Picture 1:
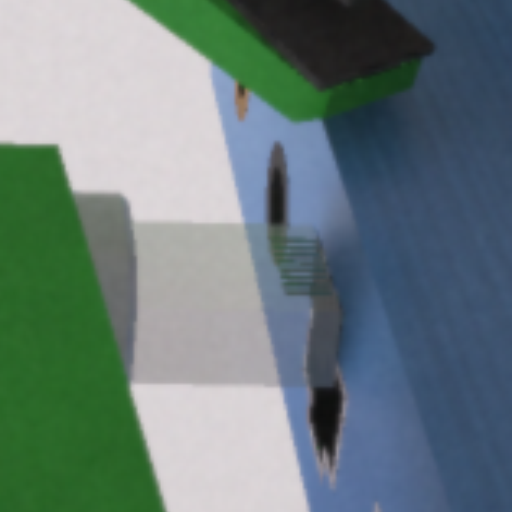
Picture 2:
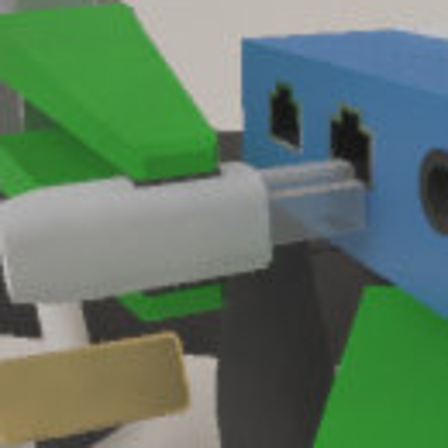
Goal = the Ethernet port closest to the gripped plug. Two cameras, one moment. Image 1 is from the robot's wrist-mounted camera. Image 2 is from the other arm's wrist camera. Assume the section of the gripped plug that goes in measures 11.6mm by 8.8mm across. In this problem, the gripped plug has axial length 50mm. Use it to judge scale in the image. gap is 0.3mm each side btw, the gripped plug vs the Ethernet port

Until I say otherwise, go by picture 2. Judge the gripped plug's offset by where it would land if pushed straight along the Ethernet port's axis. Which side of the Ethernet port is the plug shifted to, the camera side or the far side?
The far side, 1.6 mm.
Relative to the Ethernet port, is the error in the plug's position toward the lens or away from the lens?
Away from the lens
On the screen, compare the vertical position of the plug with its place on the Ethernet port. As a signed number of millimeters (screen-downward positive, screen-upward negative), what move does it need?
-6.9 mm
